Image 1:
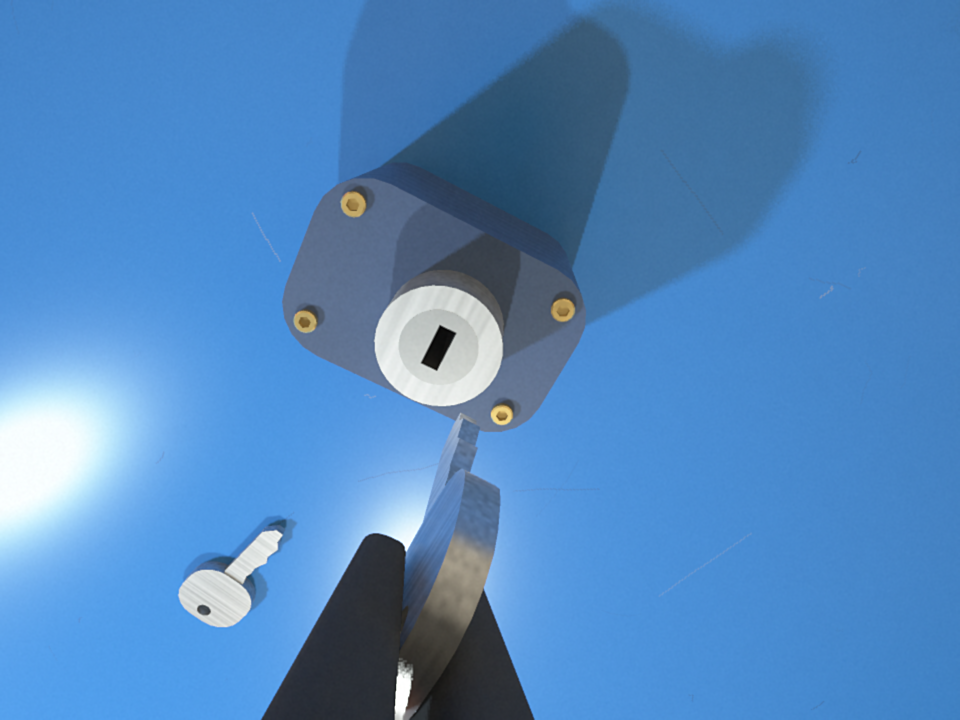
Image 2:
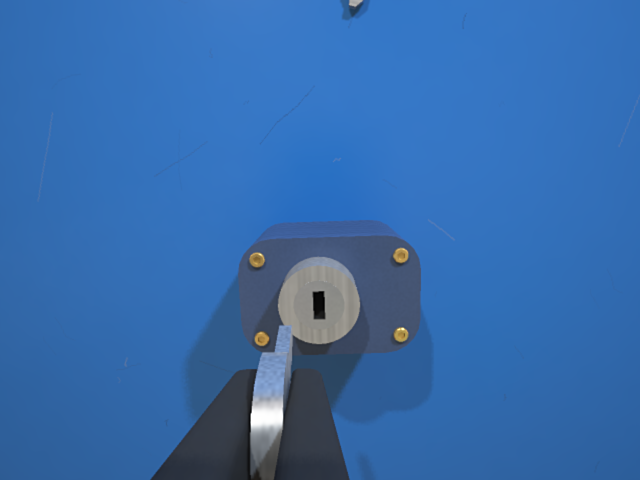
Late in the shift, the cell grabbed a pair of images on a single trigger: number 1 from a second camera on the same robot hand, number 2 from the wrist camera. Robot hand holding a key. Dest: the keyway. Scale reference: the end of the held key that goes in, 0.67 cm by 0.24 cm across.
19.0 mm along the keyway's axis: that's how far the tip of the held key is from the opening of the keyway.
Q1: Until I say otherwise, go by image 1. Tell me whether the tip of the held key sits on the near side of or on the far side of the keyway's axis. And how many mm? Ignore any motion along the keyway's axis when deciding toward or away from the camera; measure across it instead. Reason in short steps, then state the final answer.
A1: Image 1: tip at (465, 422), keyway at (438, 348)
Image 2: tip at (286, 335), keyway at (319, 305)
Let g be the gap along the axis, d the offset away from image 1's camera, and s the offset to the right in image 1
s ≈ 6.2 mm
In image 1 it looks 8.3 mm out along the axis: 0.37 g + 0.92 d - 0.08 s = 8.3
In image 2 it looks 6.2 mm out along the axis: 0.32 g - 0.91 d + 0.27 s = 6.2
Solving: g = 19.3 mm, d = 1.8 mm
=> far side, 1.8 mm

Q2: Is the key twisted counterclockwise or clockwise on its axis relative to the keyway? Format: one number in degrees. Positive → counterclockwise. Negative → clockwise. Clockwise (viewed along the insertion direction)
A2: -1

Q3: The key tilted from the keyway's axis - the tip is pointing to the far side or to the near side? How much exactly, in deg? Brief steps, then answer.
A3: Tip at (465, 422)
30 mm back along its center line: (430, 579)
If it were straight, that would be at (439, 585)
The difference has a component of 4.1 px to the near side
At about 9.17 px/mm, that's 4.1 / 9.17 = 0.4 mm
Its rear end leans asin(0.4 / 30) = 1° that way, so its tip points to the far side
=> far side, 1°

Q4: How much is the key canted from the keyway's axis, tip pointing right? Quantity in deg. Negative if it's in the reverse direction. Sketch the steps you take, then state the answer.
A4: Tip at (465, 422)
30 mm back along its center line: (430, 579)
If it were straight, that would be at (439, 585)
The difference has a component of 10.6 px left
At about 11.61 px/mm, that's 10.6 / 11.61 = 0.9 mm
Its rear end leans asin(0.9 / 30) = 2° that way, so its tip points right
=> 2

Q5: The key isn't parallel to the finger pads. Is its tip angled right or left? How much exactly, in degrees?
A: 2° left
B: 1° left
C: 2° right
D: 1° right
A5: C
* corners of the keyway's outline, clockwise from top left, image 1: (439, 324), (456, 332), (437, 371), (420, 363)
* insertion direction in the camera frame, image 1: [0.05, -0.37, 0.93]
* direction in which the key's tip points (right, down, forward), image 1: [0.08, -0.35, 0.93]
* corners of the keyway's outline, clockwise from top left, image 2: (312, 291), (324, 291), (325, 319), (313, 319)
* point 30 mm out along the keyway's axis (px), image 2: (317, 360)
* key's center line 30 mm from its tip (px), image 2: (275, 427)
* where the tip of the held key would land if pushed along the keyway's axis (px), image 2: (293, 304)
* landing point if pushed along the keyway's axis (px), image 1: (473, 367)
